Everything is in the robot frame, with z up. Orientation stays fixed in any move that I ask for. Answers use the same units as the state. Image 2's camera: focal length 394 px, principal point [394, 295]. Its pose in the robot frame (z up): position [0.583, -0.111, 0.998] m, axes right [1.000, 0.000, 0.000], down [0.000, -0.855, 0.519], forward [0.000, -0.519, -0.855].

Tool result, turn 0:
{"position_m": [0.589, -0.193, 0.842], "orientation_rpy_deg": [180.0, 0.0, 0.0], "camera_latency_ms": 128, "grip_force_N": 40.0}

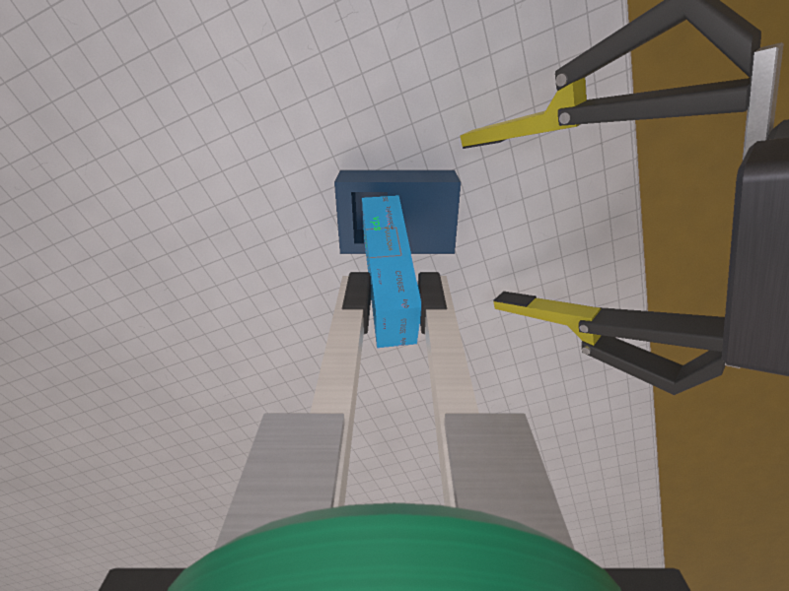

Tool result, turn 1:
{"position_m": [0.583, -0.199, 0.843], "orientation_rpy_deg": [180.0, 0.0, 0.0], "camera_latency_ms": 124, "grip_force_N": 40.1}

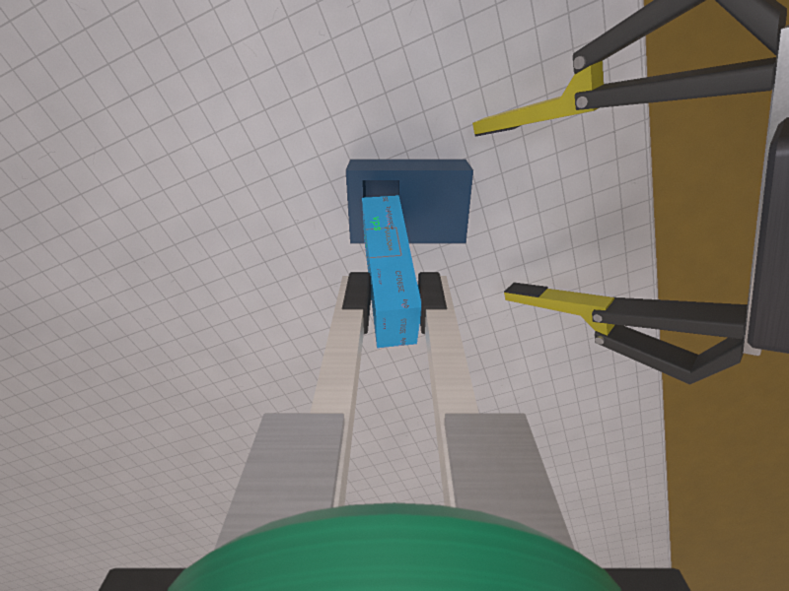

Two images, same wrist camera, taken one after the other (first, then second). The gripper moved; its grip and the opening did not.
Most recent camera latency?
124 ms

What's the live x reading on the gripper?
0.583 m

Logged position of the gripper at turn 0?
[0.589, -0.193, 0.842]

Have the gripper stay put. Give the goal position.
[0.583, -0.199, 0.843]

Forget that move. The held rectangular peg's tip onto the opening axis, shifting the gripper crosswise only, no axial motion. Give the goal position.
[0.583, -0.199, 0.843]
